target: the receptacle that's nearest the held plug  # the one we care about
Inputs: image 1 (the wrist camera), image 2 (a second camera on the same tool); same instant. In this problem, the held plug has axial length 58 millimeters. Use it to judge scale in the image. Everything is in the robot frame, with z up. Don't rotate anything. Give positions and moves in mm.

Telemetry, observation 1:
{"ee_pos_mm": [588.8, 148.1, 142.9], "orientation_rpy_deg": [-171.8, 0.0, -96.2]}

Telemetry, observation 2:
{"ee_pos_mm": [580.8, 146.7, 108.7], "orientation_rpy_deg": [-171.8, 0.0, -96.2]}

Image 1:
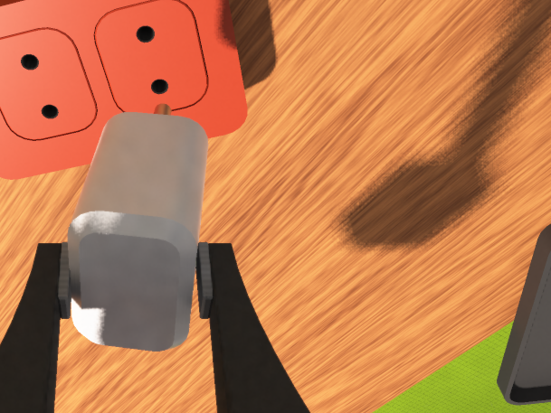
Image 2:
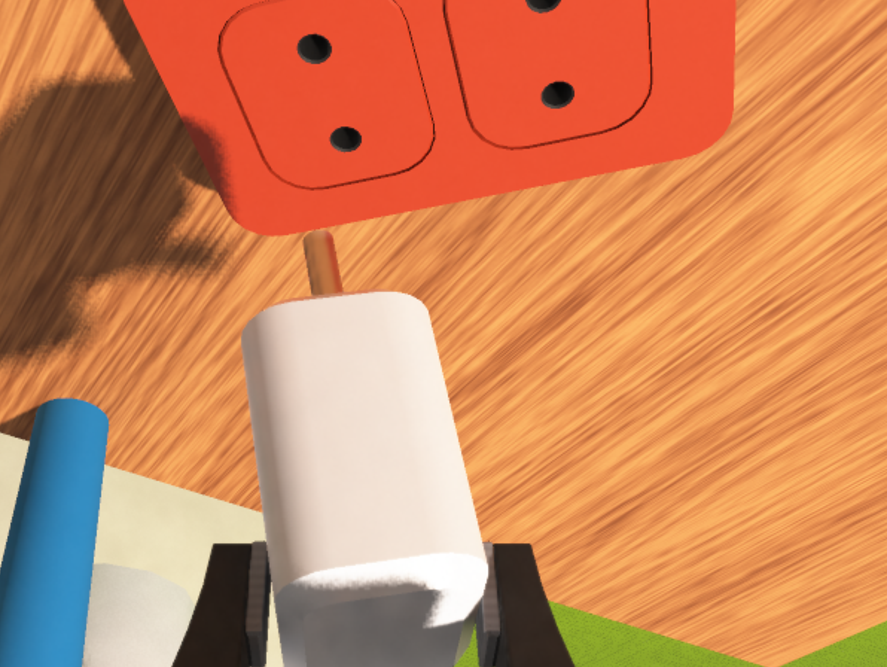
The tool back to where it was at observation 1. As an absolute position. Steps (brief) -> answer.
Now at [580.8, 146.7, 108.7]
Move by [8.0, 1.4, 34.2]
x: 580.8 + 8.0 = 588.8
y: 146.7 + 1.4 = 148.1
z: 108.7 + 34.2 = 142.9
Answer: [588.8, 148.1, 142.9]
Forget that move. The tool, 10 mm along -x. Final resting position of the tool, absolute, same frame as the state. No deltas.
[570.8, 146.7, 108.7]
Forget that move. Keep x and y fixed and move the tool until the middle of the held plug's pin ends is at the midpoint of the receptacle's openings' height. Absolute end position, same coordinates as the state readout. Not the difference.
[580.8, 146.7, 66.1]
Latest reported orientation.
[-171.8, 0.0, -96.2]
